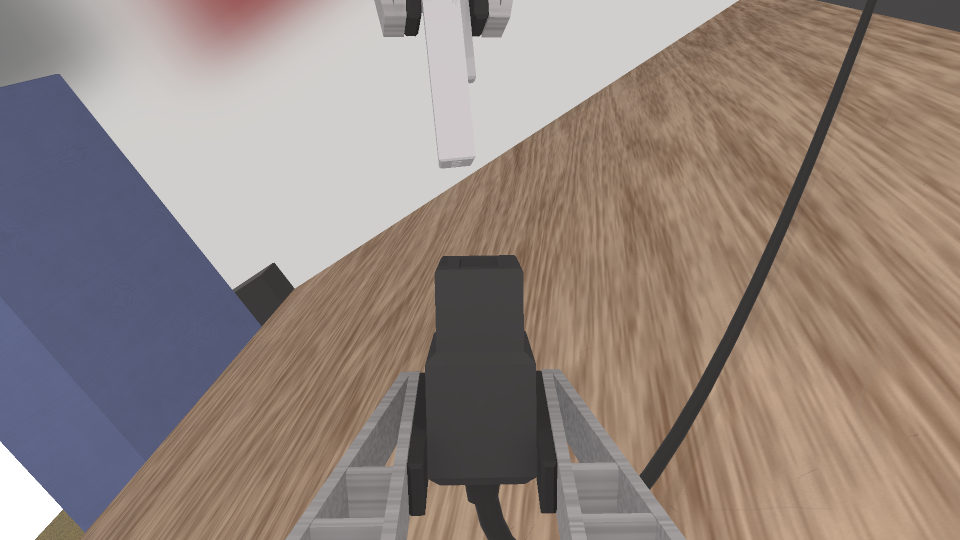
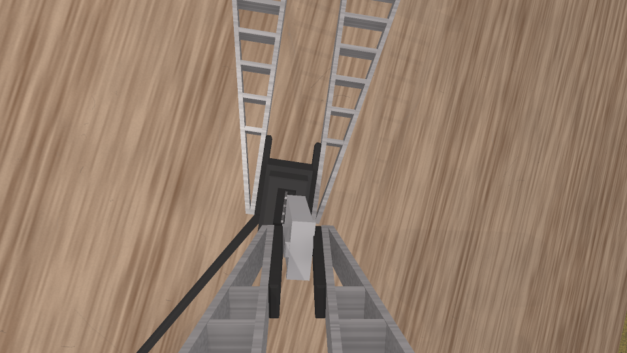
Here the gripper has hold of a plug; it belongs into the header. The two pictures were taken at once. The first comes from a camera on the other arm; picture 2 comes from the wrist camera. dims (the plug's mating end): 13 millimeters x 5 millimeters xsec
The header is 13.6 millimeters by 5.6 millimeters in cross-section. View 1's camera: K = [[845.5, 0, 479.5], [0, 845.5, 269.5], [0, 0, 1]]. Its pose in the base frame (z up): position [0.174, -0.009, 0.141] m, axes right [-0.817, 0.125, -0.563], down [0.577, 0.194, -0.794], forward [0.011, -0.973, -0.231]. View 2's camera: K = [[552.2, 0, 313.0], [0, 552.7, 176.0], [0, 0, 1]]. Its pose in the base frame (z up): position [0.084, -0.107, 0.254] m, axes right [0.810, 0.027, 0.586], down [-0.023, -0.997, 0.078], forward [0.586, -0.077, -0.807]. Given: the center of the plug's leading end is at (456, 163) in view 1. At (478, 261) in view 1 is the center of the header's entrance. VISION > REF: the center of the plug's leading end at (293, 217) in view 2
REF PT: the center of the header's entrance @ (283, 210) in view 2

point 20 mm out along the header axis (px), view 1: (476, 124)
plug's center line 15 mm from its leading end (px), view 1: (445, 58)
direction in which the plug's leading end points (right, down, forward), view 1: [0.10, 0.99, 0.05]
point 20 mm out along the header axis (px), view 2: (281, 227)
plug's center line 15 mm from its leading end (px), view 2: (297, 236)
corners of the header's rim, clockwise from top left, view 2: (277, 187), (296, 190), (289, 233), (271, 230)
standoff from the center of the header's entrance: 14.3 mm
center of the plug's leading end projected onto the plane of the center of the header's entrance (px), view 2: (294, 206)
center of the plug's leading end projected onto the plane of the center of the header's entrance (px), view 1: (458, 263)
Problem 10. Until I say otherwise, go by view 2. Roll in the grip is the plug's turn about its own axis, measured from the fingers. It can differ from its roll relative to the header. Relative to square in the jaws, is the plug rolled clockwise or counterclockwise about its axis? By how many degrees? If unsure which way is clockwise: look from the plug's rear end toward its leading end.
5 degrees clockwise
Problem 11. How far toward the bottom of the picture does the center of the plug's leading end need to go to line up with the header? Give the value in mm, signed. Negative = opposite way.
1.3
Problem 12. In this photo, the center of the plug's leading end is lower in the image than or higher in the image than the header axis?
higher
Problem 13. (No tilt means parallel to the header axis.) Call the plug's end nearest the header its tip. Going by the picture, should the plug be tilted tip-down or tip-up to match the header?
tip-down
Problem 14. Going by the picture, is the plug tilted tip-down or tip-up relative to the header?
tip-up
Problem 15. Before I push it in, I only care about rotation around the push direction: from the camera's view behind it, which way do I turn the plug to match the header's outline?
Clockwise
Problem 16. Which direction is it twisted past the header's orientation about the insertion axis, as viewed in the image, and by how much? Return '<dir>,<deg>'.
counterclockwise,3
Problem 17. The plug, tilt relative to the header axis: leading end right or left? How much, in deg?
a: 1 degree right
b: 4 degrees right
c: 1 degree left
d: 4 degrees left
d
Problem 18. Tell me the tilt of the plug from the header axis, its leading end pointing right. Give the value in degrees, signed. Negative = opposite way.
-4
